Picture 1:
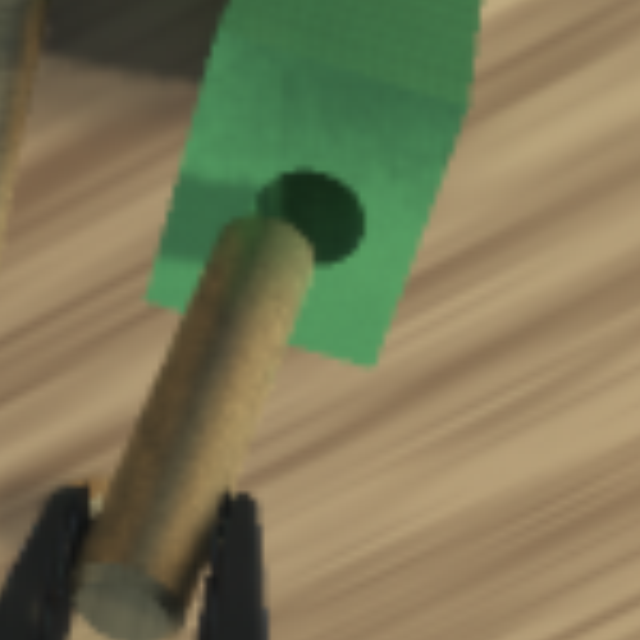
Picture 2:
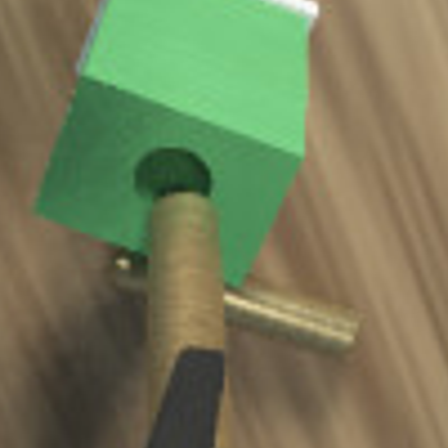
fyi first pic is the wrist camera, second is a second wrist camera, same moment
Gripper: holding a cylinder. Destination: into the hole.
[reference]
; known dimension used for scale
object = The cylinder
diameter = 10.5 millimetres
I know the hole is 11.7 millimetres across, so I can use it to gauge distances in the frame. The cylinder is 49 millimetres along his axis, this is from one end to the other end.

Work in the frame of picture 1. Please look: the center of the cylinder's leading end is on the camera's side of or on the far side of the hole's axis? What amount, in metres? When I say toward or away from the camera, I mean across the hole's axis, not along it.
0.0031 m to the far side
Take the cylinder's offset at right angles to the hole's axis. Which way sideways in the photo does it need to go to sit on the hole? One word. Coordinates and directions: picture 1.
right
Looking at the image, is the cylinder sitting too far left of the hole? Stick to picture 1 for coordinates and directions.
Yes
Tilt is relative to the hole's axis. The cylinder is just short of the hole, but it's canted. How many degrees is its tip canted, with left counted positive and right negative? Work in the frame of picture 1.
-4°
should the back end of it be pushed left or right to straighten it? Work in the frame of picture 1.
right
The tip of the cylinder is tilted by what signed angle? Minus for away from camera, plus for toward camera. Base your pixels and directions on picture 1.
+7°
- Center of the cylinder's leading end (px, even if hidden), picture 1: [267, 249]
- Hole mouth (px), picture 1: [309, 219]
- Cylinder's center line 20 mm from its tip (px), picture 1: [214, 381]
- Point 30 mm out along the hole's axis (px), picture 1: [263, 398]
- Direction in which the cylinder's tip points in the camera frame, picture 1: [0.18, -0.54, 0.82]
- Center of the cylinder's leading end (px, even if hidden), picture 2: [183, 215]
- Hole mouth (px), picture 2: [172, 181]
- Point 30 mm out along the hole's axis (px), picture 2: [150, 305]
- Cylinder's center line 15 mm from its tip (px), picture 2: [185, 285]
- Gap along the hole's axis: 0.0027 m
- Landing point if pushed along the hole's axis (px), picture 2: [185, 205]
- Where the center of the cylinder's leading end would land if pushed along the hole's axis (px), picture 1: [271, 234]
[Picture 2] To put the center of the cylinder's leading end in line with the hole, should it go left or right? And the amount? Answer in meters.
0.0025 m left
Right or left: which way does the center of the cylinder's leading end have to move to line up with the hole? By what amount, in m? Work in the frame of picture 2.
0.0025 m left
